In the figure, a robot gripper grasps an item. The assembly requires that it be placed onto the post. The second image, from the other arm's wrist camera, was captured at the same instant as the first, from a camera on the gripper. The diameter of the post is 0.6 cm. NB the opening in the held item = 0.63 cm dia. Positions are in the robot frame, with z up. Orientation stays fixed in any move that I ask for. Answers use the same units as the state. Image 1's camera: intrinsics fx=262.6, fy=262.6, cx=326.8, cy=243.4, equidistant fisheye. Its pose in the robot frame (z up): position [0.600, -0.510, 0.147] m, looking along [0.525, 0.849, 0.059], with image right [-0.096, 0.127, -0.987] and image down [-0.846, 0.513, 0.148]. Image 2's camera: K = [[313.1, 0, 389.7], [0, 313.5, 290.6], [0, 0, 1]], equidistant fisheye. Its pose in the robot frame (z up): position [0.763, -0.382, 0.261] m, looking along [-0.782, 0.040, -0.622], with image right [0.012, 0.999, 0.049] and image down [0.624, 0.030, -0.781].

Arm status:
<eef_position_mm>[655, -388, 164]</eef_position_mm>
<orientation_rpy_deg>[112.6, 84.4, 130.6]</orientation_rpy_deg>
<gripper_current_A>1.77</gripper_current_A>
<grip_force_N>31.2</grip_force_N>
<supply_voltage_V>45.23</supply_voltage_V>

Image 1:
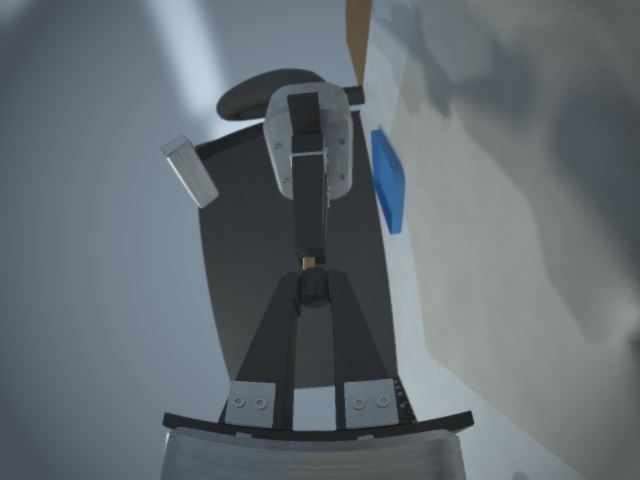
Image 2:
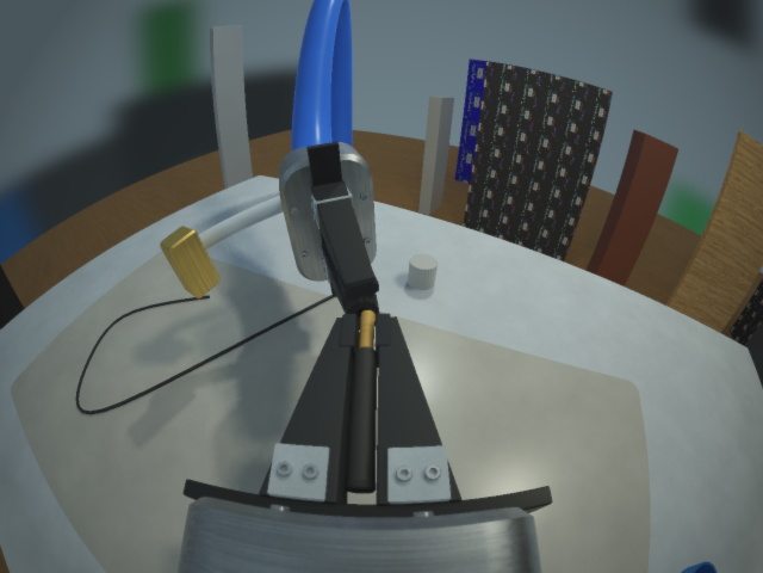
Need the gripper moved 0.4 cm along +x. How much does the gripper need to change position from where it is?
[4, 0, 0]

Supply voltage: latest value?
45.23 V

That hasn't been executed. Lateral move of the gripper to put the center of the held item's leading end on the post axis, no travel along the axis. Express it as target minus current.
[0, 2, 4]
